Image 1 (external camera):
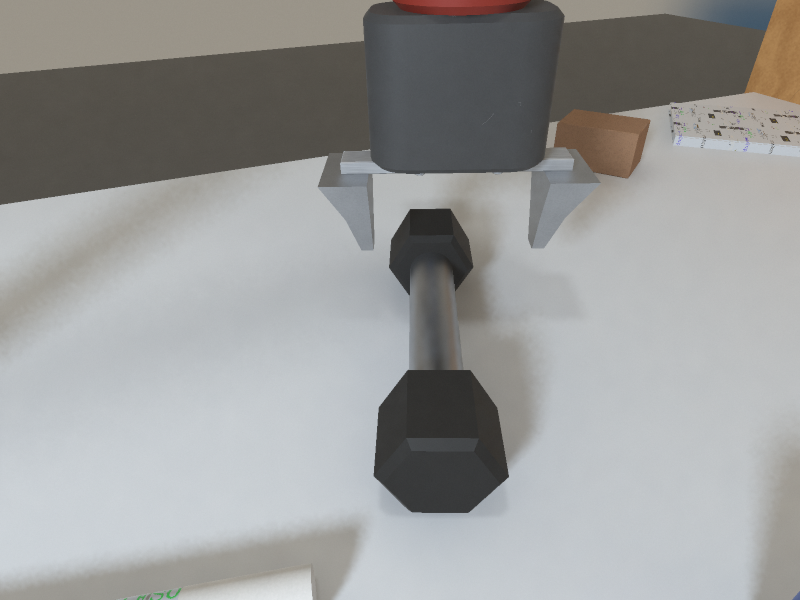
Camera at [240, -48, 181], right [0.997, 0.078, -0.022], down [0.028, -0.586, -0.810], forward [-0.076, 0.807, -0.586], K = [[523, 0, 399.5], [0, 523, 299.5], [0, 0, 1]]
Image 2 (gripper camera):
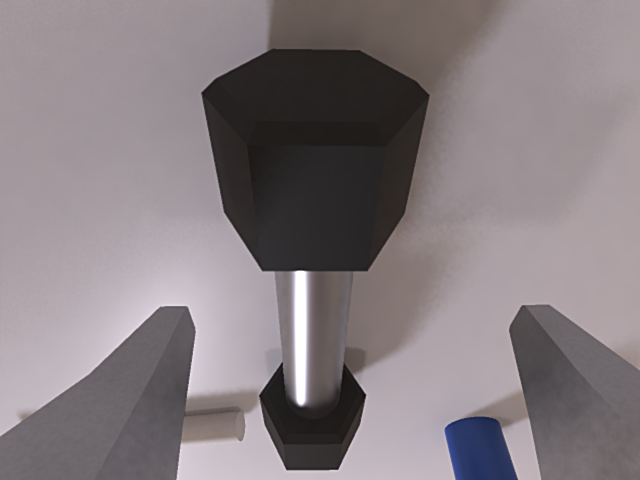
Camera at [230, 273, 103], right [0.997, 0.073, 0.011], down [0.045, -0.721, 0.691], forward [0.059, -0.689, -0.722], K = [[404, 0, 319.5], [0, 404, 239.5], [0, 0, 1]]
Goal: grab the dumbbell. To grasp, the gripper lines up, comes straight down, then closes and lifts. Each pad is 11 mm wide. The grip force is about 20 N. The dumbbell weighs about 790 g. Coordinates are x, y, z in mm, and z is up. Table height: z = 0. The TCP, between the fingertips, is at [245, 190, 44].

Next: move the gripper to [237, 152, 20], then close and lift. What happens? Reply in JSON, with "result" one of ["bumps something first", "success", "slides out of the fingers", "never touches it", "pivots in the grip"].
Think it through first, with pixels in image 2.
Open fingertips: [199, 325] and [427, 324]
Their height above the table: 20 mm
Way in: clear.
The fingers overlap it by 12 mm from their tips.
Width at the pads: 23 mm
Once gripped, the pads press on it head-on.
Weight: about 790 g
Center of mass: [313, 327], 1 mm horizontally from the middle of where it's gripped
The pads can hold that.
Answer: {"result": "success"}

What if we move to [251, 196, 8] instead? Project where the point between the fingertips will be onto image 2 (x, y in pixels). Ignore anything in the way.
[368, 210]

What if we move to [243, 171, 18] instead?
[335, 287]
